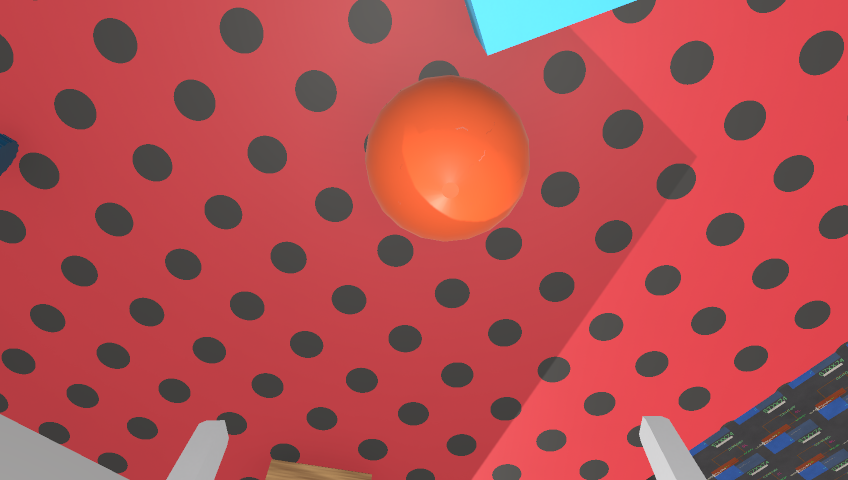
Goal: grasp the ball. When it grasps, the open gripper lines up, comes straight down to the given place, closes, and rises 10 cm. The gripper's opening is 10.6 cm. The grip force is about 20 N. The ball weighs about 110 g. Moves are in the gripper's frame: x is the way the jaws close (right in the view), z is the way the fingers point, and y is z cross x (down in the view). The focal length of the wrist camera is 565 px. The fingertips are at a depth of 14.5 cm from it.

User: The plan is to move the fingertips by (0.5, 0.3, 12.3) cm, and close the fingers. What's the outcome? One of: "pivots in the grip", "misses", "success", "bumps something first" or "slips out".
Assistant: slips out
